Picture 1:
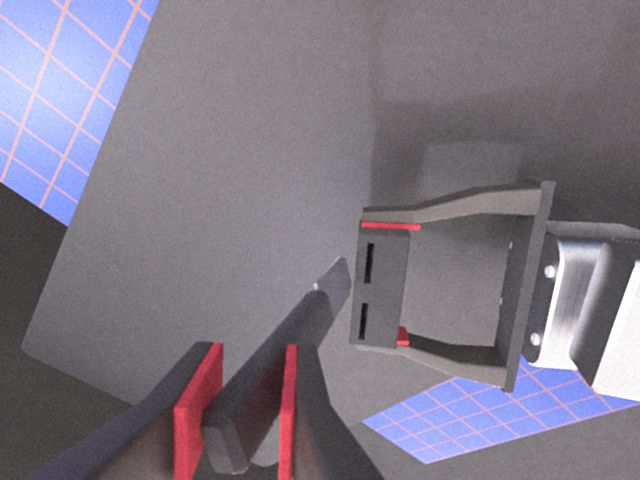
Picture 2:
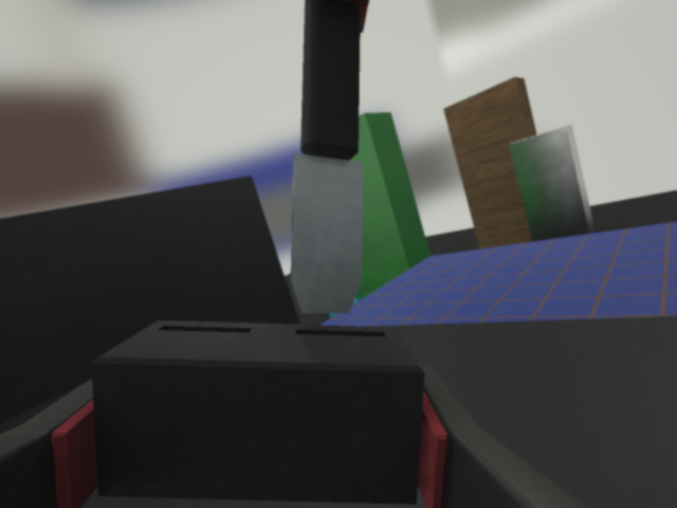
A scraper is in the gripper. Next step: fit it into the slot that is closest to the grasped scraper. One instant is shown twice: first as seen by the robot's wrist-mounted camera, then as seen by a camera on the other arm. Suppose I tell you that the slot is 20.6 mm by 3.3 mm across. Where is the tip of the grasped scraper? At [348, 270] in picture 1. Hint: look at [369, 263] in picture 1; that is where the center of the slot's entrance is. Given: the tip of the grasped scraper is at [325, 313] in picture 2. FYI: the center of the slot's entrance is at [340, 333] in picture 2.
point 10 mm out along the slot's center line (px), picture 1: [369, 271]
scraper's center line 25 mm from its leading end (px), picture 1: [333, 290]
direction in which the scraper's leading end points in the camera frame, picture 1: [0.32, -0.26, 0.91]
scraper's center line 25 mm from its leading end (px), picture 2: [328, 215]
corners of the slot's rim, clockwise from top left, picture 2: [296, 329], [384, 332], [386, 336], [294, 334]
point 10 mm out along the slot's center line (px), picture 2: [341, 290]
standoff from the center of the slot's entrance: 2 mm
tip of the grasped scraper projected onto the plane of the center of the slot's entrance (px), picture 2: [325, 320]
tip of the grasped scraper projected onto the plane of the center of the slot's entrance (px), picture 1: [348, 268]

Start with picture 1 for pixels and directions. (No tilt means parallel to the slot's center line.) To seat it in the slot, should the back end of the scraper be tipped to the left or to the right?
right

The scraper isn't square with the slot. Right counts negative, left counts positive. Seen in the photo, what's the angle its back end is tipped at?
11°

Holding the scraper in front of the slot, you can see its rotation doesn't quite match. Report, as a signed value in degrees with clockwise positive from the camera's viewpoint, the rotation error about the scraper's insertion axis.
-18 degrees

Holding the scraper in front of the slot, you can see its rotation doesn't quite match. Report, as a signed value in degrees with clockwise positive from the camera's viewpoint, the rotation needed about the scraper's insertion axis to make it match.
+18 degrees

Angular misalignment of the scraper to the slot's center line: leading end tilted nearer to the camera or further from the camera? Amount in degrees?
0 degrees

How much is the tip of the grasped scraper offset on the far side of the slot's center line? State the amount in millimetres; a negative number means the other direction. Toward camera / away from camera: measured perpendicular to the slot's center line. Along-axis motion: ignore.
3

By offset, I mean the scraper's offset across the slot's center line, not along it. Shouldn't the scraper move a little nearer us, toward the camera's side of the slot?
Yes

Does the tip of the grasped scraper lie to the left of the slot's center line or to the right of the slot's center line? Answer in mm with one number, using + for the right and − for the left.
-10

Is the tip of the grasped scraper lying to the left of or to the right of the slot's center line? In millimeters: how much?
10 mm left

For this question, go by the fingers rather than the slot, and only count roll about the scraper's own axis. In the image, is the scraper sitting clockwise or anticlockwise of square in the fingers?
anticlockwise

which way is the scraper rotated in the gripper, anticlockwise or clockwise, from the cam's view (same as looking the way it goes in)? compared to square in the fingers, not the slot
anticlockwise

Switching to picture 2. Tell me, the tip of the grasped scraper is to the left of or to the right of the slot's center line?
left

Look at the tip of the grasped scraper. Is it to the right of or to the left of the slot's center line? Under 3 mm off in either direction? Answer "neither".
left
